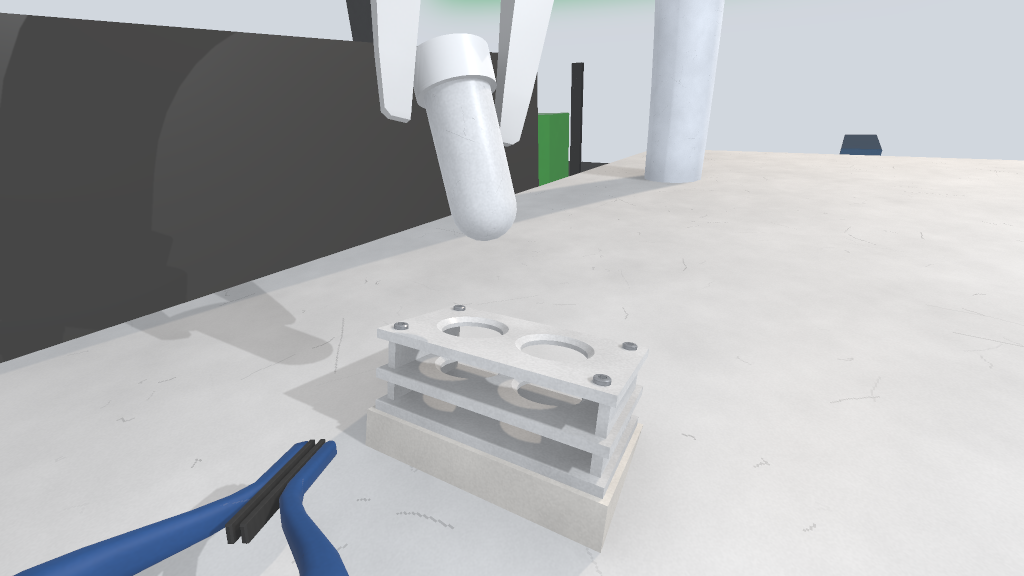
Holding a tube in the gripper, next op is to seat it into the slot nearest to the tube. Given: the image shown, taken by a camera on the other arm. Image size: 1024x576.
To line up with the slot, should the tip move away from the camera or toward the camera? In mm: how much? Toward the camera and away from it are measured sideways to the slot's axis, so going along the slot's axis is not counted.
Away, 7.4 mm
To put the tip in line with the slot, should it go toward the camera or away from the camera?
Away
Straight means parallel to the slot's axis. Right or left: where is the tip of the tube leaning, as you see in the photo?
right
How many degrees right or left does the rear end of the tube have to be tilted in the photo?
17.4° right.
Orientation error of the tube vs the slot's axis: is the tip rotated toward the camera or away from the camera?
Toward
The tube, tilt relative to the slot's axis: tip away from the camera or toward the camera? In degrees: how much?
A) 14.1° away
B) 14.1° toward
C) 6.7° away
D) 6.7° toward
D
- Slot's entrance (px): (473, 326)
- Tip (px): (491, 239)
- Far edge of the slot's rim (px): (474, 318)
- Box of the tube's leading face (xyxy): [485, 238, 497, 241]
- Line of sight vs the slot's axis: 72.9°
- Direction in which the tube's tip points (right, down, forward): [0.23, 0.97, 0.10]
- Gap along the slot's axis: 31.9 mm
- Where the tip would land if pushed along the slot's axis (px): (484, 333)
